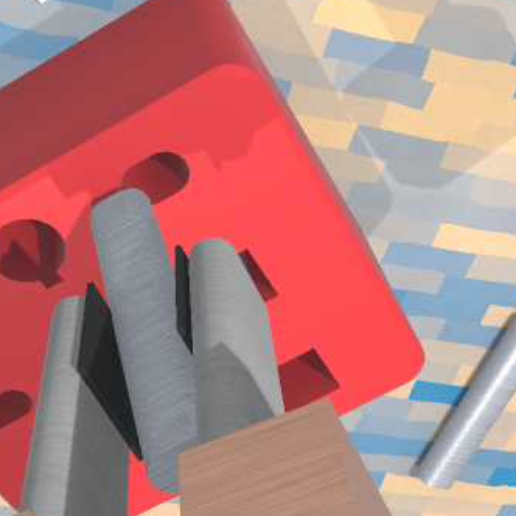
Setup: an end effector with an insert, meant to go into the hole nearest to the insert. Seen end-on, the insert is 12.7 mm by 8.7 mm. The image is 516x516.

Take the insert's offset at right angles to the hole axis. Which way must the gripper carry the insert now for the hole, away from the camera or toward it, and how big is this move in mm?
Toward the camera, 3.8 mm.
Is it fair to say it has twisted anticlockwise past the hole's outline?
No
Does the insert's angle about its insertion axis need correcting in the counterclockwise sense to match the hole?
Yes.
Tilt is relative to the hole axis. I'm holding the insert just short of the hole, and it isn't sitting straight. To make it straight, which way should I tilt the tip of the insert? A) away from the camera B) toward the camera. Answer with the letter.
B
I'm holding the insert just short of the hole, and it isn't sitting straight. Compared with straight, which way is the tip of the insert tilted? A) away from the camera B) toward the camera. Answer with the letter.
A
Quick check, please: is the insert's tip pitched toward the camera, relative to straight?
No
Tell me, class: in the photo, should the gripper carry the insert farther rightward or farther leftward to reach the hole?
It should carry it farther rightward.
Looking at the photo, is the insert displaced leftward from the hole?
Yes
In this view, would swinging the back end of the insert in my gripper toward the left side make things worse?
No
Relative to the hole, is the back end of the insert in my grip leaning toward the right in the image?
Yes
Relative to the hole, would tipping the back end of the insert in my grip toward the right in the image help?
No
